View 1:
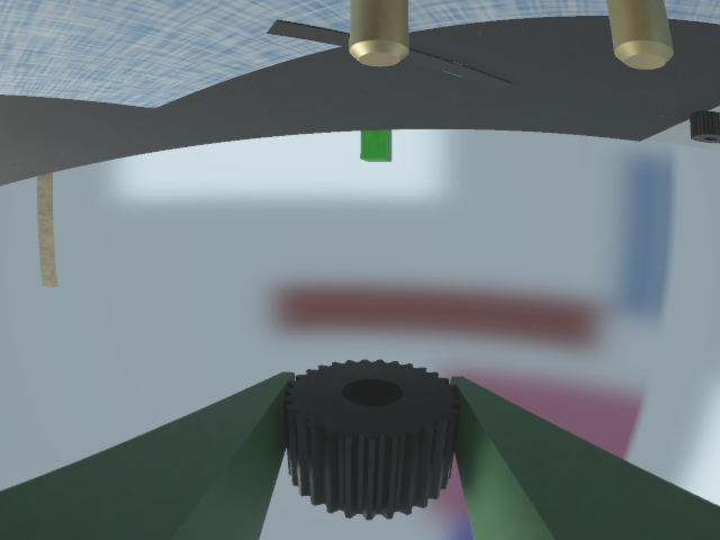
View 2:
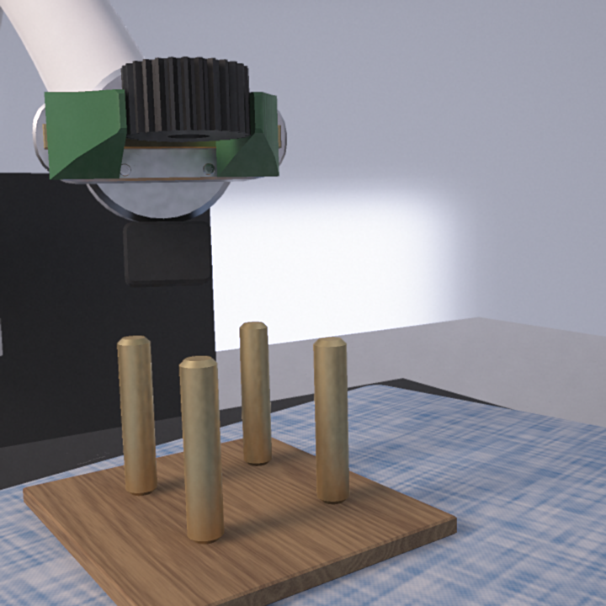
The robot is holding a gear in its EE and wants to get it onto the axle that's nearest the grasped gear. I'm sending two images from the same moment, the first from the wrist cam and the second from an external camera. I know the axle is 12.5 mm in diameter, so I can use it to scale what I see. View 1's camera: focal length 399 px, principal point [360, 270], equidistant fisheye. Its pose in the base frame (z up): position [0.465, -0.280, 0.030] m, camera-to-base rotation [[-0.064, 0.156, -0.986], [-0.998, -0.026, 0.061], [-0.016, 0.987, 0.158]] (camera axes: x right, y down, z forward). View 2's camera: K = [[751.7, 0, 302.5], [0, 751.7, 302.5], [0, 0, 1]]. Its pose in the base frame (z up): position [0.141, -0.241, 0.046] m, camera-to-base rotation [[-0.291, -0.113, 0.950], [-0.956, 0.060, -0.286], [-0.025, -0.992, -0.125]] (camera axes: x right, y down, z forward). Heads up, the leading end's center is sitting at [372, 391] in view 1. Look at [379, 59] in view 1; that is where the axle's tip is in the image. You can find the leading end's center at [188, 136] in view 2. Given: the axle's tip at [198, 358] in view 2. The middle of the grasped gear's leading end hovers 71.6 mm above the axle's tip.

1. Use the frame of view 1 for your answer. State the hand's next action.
It's lined up and straight, so guide it straight on.
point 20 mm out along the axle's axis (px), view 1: [378, 151]
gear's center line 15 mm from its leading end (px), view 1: [370, 446]
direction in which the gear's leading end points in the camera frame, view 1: [0.02, -0.99, -0.16]
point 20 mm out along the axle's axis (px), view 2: [195, 298]
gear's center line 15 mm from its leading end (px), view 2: [186, 87]
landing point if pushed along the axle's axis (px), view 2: [198, 358]
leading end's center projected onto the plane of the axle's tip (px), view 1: [378, 59]
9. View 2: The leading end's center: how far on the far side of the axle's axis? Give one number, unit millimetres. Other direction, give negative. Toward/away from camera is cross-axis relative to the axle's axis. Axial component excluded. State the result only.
0
